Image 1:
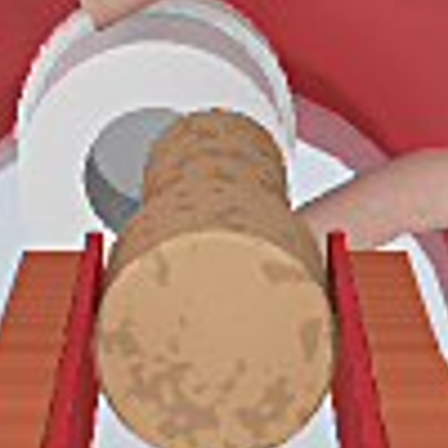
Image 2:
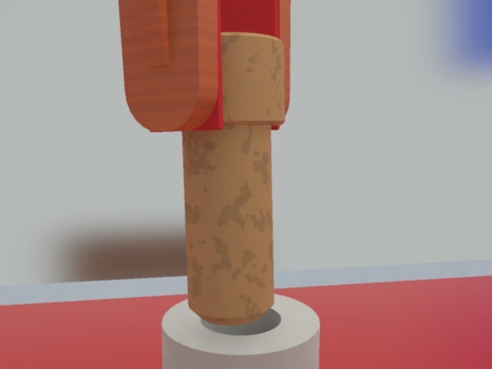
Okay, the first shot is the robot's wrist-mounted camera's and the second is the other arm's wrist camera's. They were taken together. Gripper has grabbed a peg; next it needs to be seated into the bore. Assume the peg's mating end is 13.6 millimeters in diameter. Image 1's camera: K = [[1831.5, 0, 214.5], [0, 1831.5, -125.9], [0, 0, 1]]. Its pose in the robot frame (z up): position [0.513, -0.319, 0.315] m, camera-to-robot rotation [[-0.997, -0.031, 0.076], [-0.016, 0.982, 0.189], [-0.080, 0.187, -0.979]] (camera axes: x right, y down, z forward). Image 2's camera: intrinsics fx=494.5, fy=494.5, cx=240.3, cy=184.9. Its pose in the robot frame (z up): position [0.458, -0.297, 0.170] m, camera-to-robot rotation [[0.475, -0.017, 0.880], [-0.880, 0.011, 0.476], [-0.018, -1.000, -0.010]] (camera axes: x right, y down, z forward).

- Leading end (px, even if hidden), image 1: (215, 171)
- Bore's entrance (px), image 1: (154, 176)
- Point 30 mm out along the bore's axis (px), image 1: (151, 279)
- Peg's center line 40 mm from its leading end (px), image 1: (215, 342)
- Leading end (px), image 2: (231, 313)
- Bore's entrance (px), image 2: (240, 317)
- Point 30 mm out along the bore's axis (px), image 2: (240, 141)
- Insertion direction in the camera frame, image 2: [0.00, 0.99, 0.14]
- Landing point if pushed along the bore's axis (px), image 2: (231, 332)
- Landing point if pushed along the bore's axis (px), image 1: (214, 162)
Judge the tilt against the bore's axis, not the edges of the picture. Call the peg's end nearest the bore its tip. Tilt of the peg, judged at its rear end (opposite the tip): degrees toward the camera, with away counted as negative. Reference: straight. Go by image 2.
-2°
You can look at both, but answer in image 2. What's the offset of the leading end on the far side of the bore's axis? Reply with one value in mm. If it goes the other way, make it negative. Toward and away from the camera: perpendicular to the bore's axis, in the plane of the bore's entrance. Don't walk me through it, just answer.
-5.7
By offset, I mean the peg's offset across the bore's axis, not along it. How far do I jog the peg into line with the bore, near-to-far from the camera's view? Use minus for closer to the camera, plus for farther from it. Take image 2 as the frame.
+5.7 mm
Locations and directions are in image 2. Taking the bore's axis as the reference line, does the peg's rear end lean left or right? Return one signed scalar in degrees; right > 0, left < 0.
-1
